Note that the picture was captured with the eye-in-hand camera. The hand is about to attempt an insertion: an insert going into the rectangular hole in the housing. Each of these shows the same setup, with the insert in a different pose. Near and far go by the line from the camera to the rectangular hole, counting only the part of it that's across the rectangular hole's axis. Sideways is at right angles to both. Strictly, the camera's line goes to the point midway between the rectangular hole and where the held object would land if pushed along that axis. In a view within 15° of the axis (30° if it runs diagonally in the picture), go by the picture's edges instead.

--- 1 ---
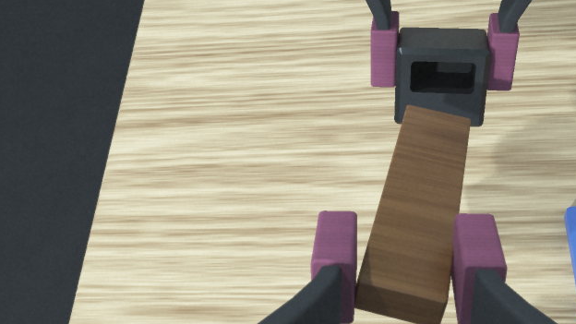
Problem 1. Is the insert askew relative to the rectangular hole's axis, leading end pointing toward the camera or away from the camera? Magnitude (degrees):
toward, 3°

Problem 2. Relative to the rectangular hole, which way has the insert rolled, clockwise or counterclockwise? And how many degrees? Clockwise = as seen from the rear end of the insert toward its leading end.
clockwise, 9°

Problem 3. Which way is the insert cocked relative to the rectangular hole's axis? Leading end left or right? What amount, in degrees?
right, 6°

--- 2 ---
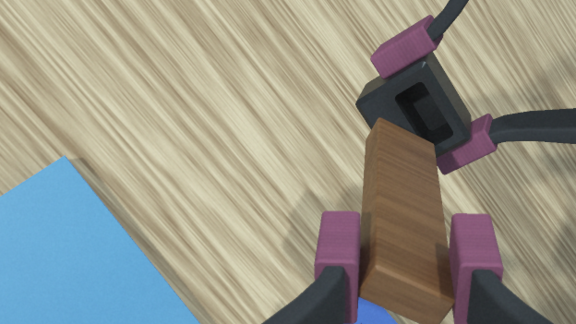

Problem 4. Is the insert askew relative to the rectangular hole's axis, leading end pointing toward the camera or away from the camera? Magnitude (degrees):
toward, 3°

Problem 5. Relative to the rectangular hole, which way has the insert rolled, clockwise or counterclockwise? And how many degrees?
counterclockwise, 29°

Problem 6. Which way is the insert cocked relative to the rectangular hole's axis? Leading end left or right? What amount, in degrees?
left, 8°

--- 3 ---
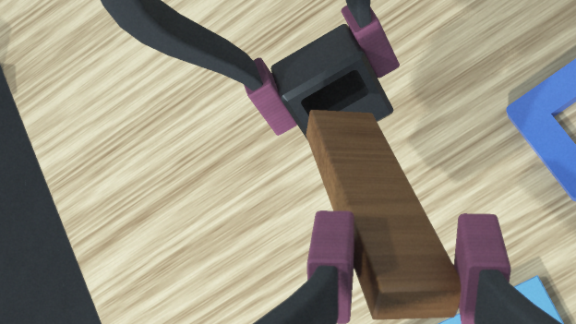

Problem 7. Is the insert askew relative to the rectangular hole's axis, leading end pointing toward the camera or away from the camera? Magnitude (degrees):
away, 3°

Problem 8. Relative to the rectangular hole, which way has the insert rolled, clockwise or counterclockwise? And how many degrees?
clockwise, 37°

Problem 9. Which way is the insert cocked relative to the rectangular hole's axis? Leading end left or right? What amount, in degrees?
0°

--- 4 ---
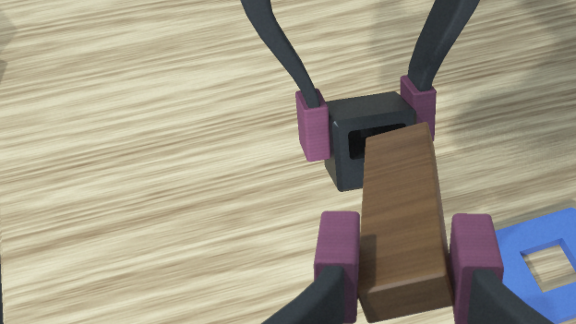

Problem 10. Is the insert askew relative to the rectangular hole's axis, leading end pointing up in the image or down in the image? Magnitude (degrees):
up, 3°

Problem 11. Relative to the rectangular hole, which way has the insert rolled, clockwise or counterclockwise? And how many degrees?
counterclockwise, 14°

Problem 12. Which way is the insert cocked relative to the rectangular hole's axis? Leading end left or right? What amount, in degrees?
right, 17°

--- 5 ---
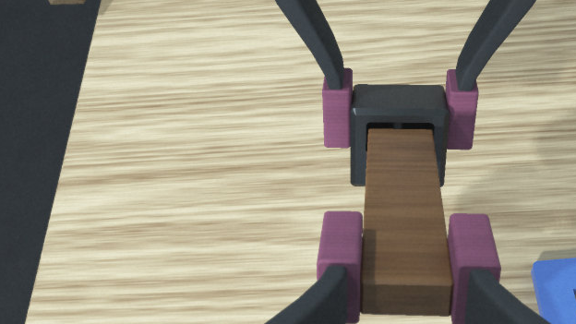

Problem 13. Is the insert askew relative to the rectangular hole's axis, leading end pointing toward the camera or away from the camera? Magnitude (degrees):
0°

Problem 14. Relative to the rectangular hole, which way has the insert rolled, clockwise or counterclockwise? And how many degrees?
0°

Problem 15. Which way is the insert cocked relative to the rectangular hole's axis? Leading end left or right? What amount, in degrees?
0°
